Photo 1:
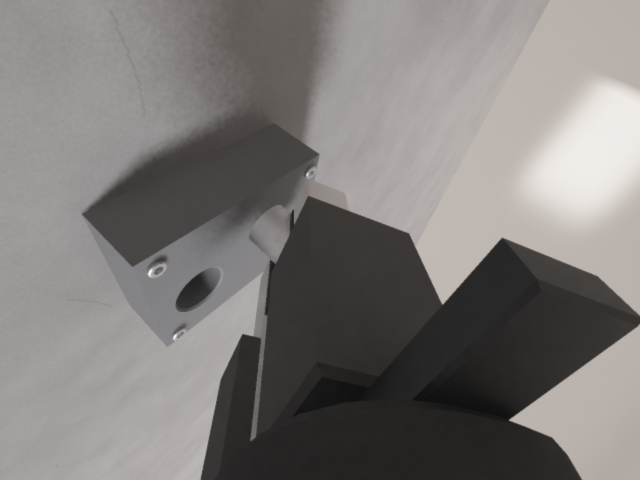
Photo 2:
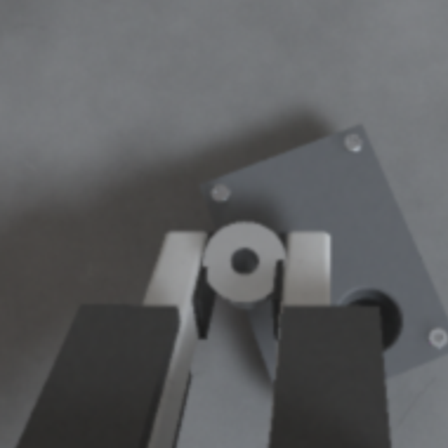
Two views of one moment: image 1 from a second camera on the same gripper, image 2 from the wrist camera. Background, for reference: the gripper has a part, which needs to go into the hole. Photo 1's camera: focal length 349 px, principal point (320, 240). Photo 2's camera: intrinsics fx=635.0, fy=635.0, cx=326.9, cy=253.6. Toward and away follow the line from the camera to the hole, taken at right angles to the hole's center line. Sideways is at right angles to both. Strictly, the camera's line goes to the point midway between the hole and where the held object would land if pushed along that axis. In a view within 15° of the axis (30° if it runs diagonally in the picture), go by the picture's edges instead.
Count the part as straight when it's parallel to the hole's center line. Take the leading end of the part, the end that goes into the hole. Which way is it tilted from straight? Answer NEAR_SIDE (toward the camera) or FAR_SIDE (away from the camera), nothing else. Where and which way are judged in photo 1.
NEAR_SIDE
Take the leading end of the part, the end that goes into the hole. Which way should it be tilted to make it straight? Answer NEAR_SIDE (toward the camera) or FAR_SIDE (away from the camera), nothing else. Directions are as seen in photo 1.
FAR_SIDE
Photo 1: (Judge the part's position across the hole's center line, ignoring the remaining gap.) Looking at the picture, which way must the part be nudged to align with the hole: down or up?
Down
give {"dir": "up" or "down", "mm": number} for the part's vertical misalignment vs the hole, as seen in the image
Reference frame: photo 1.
{"dir": "up", "mm": 32}
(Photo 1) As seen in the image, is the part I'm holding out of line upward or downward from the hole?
upward
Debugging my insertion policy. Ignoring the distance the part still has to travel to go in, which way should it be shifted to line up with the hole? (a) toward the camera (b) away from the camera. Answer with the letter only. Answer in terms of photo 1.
b
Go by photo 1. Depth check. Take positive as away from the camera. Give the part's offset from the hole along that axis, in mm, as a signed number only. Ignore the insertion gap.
-18
